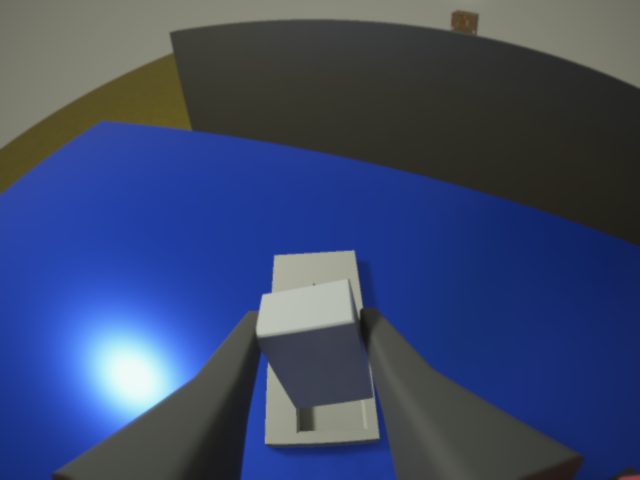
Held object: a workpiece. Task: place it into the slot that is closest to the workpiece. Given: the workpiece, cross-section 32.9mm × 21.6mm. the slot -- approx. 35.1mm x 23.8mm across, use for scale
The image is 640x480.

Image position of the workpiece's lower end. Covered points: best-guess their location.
[333, 383]

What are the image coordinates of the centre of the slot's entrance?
[330, 409]

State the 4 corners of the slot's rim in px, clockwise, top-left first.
[299, 391], [360, 388], [364, 426], [299, 430]

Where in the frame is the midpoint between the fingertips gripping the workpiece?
[312, 320]

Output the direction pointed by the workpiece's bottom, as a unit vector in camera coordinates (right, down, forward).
[0.23, 0.83, 0.51]

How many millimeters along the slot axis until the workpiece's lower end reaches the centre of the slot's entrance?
47.1 mm

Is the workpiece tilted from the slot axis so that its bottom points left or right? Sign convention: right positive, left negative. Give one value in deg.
10

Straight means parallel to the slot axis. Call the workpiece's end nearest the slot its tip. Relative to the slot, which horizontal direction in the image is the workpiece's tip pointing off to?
Right

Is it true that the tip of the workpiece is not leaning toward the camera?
No

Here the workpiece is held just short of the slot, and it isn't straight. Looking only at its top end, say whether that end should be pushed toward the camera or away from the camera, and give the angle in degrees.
Toward the camera, 13°

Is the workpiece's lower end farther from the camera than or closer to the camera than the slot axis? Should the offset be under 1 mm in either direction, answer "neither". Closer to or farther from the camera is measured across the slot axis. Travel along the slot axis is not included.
Closer

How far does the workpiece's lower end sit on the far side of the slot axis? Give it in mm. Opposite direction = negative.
-2.5

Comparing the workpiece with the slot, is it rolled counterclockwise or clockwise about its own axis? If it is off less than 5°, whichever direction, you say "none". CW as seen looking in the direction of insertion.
none

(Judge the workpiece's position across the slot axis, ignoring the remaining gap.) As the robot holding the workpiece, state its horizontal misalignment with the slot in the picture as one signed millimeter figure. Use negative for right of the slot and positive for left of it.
-2.1 mm

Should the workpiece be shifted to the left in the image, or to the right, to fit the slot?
It should be shifted to the left.

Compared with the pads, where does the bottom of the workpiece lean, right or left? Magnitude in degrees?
Right, 13°
